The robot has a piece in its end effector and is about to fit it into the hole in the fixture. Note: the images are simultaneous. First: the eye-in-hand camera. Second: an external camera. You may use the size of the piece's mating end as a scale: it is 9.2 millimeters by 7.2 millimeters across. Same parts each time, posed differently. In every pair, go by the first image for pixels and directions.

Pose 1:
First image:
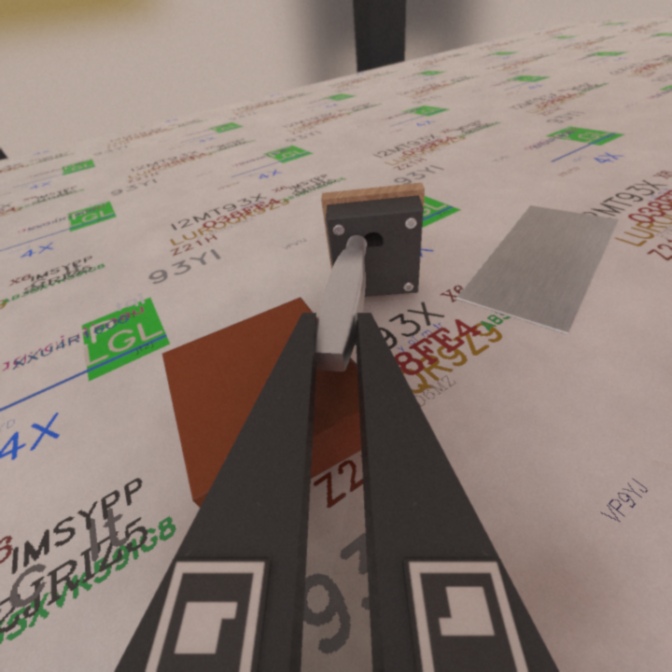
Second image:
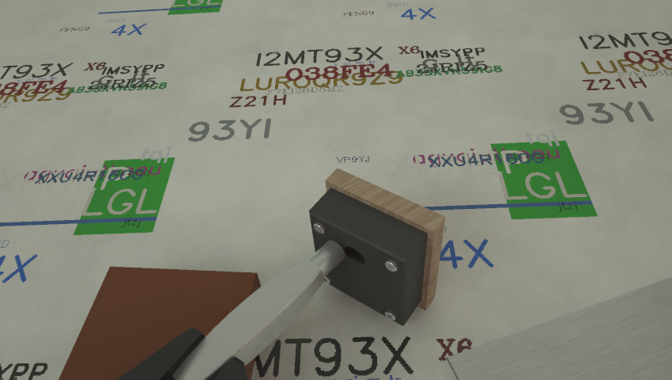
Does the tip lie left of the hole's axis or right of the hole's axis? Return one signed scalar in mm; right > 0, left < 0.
-7
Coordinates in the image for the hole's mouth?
(372, 242)
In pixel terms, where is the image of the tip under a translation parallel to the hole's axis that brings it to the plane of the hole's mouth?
(357, 242)
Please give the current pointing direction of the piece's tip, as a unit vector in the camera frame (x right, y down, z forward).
[0.16, -0.70, 0.69]
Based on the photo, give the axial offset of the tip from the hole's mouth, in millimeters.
1

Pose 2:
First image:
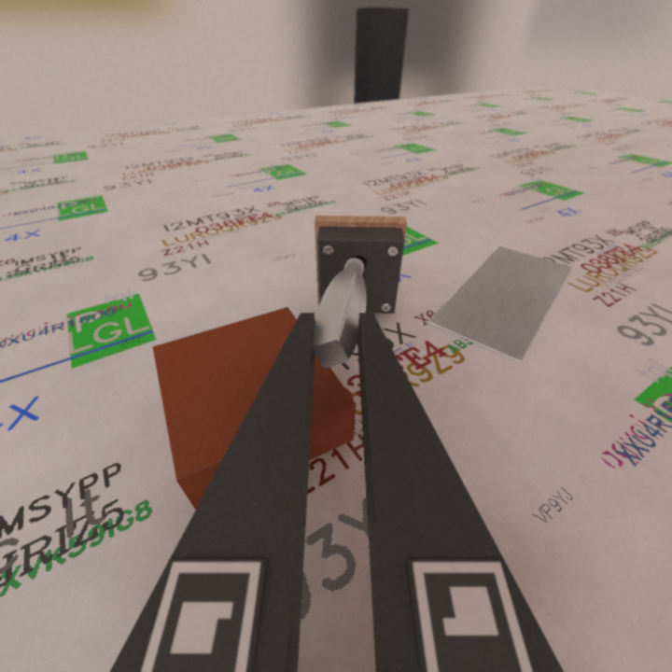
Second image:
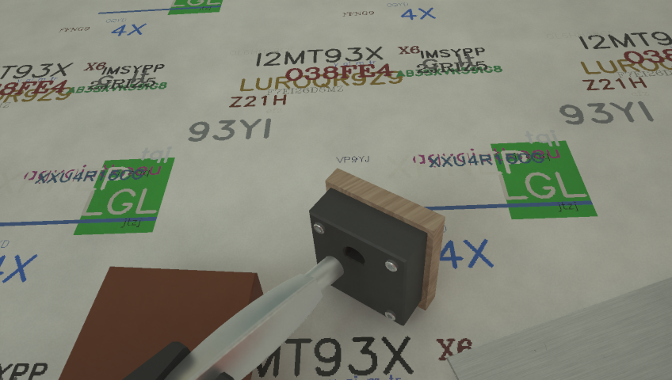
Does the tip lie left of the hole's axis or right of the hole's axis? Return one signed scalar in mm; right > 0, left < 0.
-2
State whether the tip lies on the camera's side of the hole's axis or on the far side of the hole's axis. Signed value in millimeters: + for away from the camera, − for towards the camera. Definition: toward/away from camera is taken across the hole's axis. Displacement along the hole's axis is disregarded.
-4
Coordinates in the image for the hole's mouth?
(357, 264)
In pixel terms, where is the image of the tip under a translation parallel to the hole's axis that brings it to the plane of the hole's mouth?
(354, 257)
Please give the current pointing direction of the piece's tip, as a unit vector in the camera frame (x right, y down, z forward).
[0.14, -0.54, 0.83]
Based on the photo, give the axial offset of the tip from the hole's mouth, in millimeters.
10

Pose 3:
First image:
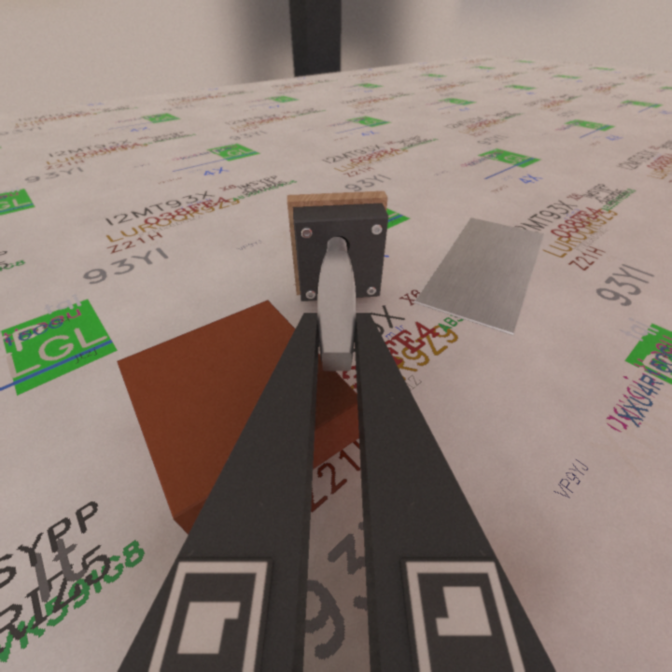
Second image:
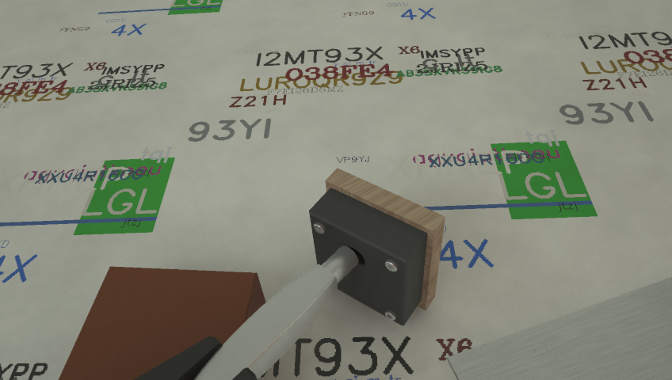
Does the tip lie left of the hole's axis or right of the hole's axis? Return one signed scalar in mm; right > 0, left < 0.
-1
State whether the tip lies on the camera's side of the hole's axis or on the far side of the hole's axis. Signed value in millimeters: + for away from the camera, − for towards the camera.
-1
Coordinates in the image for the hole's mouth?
(339, 246)
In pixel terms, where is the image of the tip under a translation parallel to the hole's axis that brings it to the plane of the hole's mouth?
(336, 244)
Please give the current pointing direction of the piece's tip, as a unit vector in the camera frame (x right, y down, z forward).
[0.00, -0.70, 0.72]
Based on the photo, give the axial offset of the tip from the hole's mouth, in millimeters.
1

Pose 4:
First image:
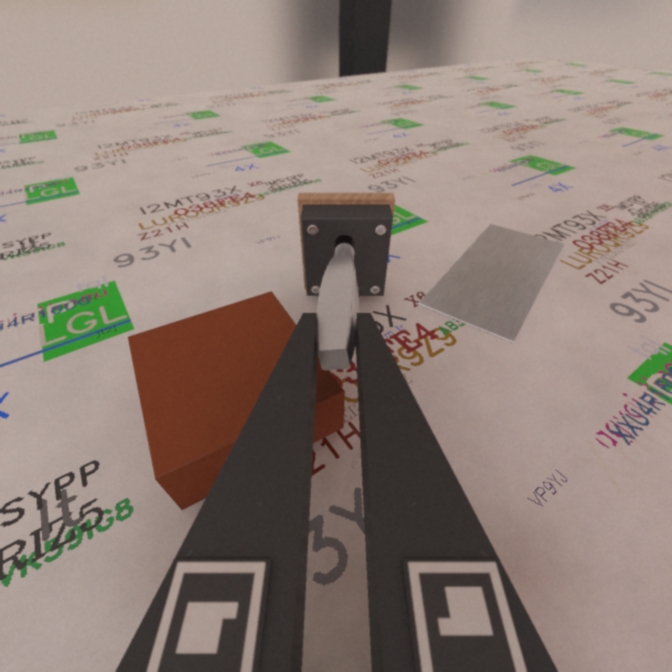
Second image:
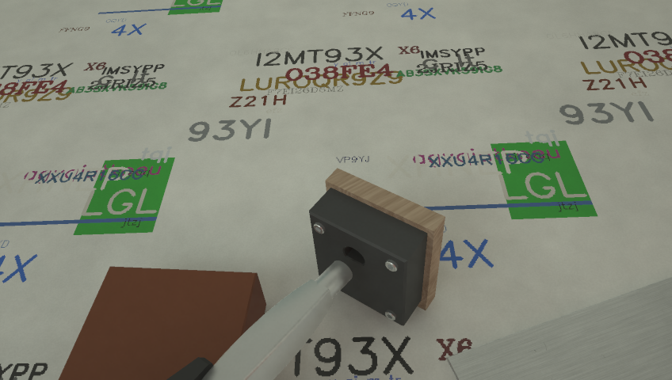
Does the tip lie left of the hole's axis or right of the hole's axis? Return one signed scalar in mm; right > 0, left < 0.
0
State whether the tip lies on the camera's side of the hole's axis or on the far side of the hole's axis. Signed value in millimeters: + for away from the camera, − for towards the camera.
0
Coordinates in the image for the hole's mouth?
(344, 244)
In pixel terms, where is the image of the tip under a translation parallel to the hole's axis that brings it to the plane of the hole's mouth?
(344, 244)
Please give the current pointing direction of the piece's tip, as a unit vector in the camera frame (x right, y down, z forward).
[0.06, -0.65, 0.75]
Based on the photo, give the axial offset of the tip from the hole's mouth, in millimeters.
7

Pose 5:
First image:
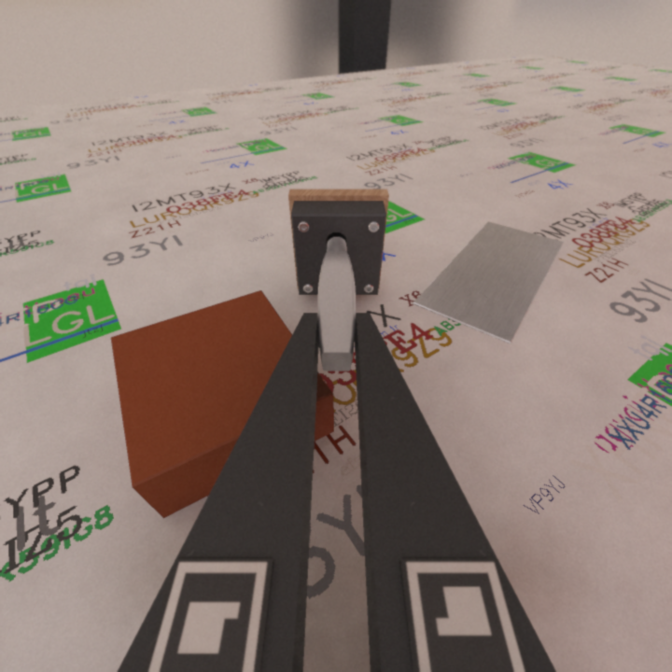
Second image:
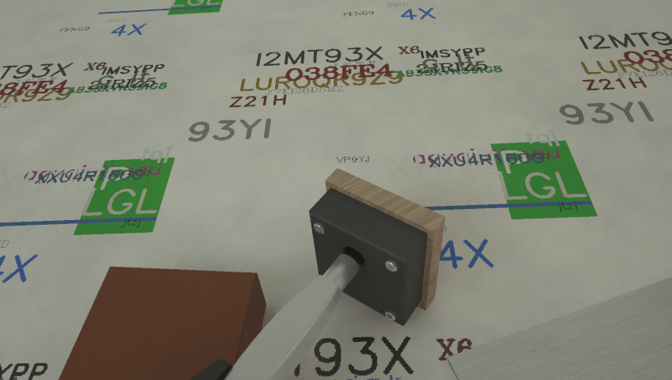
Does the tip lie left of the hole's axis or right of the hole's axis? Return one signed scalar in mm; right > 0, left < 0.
0
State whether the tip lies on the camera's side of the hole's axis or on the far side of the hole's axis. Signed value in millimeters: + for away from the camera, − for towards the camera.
0
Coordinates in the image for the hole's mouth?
(336, 241)
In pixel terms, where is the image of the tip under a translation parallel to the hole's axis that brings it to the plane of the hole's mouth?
(336, 241)
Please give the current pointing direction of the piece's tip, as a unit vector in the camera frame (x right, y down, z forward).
[0.00, -0.70, 0.72]
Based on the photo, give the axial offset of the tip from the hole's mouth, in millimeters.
3
